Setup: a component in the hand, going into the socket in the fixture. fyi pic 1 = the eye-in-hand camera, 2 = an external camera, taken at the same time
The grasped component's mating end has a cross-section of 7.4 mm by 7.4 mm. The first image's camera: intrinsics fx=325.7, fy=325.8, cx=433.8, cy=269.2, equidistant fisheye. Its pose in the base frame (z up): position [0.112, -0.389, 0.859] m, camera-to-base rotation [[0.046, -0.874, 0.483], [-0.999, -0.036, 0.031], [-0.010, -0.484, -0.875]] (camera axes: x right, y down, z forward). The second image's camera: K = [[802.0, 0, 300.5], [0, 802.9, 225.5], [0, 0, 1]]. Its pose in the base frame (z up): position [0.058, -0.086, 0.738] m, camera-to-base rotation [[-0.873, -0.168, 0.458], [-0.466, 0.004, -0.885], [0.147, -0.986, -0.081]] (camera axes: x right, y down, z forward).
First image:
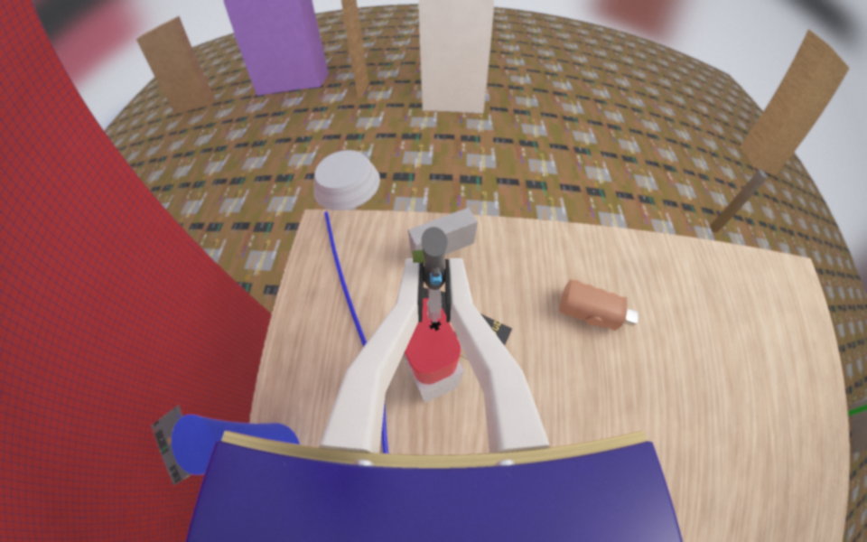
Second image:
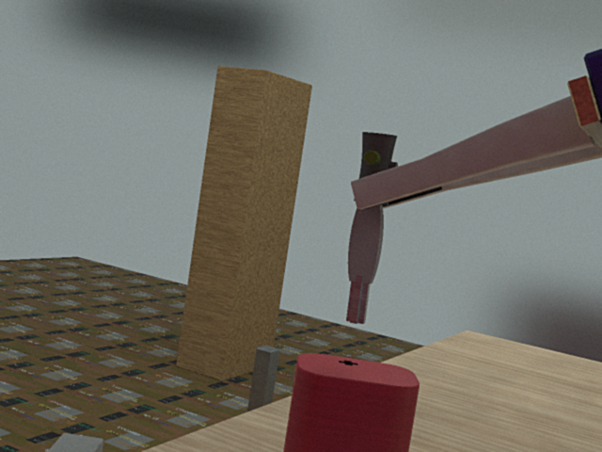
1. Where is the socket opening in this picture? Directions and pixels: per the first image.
(435, 325)
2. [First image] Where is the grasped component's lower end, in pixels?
(434, 316)
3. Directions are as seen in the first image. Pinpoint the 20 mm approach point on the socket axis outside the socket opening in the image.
(434, 314)
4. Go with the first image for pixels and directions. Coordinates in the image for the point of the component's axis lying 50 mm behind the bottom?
(434, 274)
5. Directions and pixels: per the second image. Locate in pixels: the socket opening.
(348, 362)
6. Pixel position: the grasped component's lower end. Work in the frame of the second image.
(355, 322)
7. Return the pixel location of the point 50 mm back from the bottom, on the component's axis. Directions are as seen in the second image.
(371, 199)
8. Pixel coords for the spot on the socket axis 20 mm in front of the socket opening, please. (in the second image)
(355, 315)
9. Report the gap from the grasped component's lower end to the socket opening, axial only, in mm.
17.2 mm
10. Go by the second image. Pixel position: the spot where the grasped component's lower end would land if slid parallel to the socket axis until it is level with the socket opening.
(349, 363)
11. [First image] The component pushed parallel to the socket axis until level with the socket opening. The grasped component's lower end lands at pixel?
(434, 326)
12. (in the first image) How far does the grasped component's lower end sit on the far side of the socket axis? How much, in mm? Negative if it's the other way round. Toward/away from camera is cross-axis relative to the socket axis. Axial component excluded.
-0.5
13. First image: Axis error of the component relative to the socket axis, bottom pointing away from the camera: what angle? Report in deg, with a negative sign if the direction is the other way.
-2
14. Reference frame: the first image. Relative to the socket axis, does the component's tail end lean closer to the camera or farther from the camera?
farther
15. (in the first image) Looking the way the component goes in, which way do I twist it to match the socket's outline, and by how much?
Counterclockwise, 20°
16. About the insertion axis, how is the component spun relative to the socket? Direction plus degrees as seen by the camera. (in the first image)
CW 20°
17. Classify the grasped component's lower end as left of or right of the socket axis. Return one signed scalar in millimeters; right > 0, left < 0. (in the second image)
0.3
